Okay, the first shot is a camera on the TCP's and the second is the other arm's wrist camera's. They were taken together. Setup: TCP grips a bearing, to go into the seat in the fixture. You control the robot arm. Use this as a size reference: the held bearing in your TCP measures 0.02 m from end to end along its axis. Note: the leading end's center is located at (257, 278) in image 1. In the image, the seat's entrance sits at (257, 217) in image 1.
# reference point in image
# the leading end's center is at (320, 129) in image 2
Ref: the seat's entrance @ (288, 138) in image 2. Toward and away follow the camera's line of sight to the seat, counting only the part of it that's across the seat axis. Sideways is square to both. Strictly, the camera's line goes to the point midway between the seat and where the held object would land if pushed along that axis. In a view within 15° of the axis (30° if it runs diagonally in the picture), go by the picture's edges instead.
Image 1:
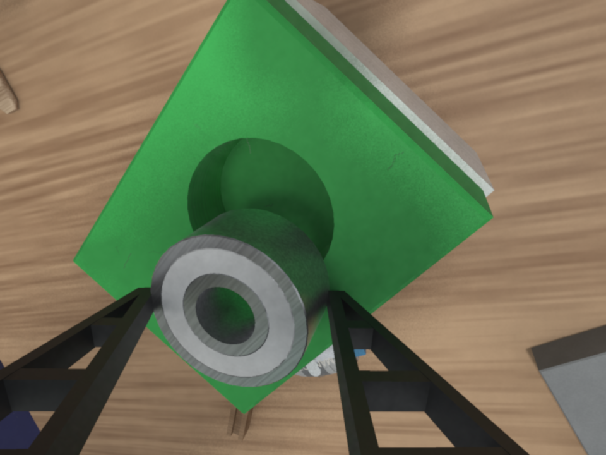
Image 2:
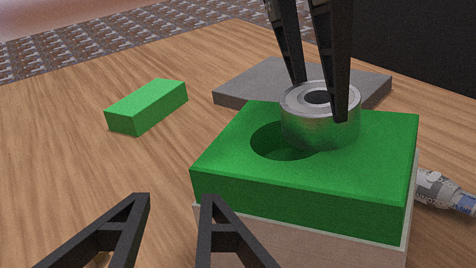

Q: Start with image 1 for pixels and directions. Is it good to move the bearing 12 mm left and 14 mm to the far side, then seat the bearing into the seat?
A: No. That move goes the wrong way. Shift the bearing 12 mm left and 14 mm to the near side. Then push it straight in.
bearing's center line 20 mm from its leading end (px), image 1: (225, 315)
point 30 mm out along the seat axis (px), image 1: (201, 265)
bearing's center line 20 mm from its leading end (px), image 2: (319, 97)
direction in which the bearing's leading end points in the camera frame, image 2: [0.14, 0.84, 0.52]
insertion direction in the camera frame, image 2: [0.13, 0.85, 0.51]
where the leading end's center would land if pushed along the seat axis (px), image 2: (320, 130)
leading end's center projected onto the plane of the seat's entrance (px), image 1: (258, 277)

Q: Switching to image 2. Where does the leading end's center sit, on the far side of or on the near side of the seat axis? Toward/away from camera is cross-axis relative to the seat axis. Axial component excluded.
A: far side

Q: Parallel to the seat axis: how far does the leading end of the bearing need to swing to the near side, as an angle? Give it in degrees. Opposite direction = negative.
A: 1
